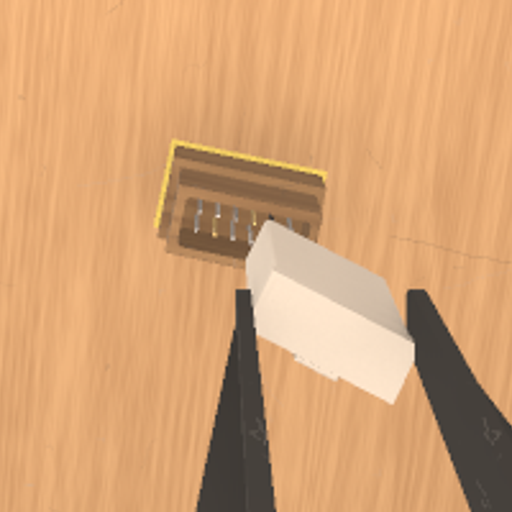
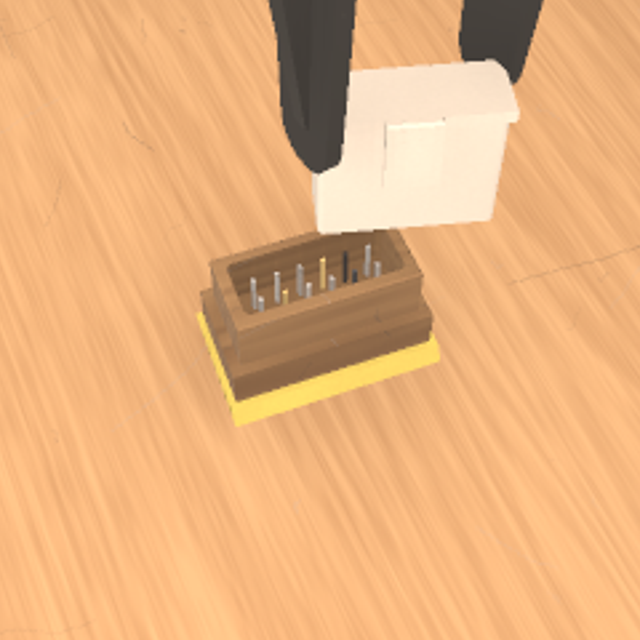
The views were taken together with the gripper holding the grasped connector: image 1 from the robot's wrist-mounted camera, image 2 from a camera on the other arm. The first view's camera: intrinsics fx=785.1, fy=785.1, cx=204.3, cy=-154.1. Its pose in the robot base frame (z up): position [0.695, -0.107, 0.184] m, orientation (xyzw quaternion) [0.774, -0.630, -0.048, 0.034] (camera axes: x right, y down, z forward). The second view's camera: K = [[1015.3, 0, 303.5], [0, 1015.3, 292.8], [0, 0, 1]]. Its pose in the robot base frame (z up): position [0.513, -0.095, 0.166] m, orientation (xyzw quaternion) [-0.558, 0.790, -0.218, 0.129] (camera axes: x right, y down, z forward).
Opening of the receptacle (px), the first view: (244,234)
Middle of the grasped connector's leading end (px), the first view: (315,271)
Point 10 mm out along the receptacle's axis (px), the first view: (246,256)
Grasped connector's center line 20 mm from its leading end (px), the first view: (329,325)
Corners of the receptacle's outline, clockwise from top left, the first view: (186,196), (311,222), (301,272), (176,246)
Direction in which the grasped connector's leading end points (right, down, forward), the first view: [0.01, 0.04, 1.00]
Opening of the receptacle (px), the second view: (315,266)
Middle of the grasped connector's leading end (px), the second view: (400,203)
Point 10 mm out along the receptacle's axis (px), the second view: (315,228)
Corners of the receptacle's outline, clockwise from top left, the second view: (224,265), (381,220), (407,267), (245,316)
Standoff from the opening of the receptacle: 10.1 mm
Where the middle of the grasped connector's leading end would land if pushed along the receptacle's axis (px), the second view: (396,242)
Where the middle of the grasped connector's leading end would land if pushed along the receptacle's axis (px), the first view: (308,248)
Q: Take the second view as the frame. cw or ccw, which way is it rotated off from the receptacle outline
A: cw
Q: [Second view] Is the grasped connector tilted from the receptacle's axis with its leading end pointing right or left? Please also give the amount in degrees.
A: Right, 1 degree
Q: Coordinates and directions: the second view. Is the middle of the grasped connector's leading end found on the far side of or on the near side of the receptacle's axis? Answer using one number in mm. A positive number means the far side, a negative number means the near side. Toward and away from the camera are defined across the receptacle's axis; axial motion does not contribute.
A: 6.1
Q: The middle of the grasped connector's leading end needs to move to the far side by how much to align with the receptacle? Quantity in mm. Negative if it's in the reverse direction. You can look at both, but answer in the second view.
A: -6.1
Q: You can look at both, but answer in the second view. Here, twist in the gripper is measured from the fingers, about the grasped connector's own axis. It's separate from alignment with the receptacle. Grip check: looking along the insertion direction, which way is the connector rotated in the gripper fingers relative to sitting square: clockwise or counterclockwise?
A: Clockwise
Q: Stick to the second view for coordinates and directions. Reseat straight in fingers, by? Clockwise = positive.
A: -27°
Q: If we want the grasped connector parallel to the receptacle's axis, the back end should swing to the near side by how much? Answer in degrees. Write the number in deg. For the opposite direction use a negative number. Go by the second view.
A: 1
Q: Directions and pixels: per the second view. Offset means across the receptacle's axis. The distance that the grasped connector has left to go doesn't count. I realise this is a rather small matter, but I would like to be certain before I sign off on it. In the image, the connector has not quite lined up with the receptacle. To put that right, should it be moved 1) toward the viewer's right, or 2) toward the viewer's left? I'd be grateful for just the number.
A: 2
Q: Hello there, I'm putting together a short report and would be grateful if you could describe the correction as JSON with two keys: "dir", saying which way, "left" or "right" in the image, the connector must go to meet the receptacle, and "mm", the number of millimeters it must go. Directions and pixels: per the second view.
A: {"dir": "left", "mm": 13.5}
